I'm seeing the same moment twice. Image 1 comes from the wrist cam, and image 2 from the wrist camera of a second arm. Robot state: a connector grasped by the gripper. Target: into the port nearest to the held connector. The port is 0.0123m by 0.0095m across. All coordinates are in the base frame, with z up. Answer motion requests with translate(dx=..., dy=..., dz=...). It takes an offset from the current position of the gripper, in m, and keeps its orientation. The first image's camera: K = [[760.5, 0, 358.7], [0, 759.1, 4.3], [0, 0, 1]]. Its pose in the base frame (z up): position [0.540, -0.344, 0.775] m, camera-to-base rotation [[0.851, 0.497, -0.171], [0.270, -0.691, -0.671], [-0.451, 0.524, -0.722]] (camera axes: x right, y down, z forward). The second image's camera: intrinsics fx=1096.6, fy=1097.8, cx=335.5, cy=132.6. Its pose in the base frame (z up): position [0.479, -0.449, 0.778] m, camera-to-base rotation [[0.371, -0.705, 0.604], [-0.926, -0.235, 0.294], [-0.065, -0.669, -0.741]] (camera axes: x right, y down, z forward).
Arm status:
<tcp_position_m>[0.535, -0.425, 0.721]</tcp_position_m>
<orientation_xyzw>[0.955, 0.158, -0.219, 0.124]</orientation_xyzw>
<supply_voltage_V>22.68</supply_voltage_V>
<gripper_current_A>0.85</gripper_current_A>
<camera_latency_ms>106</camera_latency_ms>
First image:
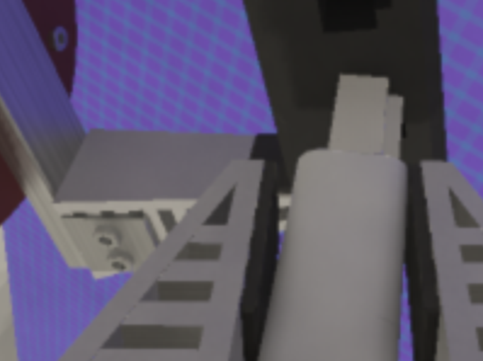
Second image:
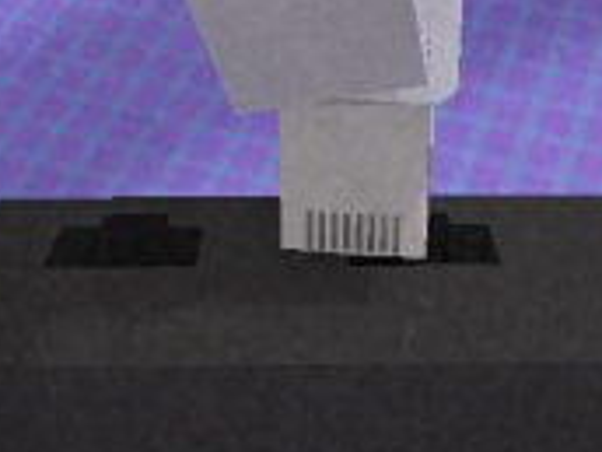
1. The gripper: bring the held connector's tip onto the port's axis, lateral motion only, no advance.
translate(dx=0.002, dy=-0.005, dz=0.000)
